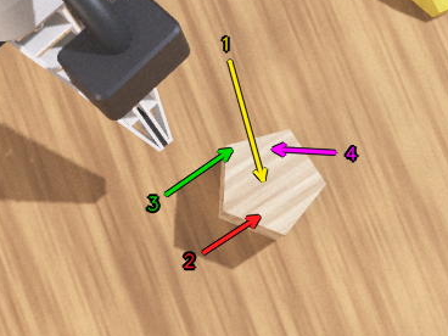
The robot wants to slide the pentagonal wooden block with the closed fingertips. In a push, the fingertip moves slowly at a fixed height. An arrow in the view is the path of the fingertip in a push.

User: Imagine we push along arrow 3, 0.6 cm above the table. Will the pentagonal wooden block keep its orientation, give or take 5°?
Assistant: No

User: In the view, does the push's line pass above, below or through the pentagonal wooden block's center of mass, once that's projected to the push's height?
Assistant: Above it

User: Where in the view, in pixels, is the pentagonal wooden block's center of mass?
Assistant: [266, 185]

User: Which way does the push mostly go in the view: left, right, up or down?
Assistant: right

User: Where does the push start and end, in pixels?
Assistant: From [166, 194] to [230, 150]
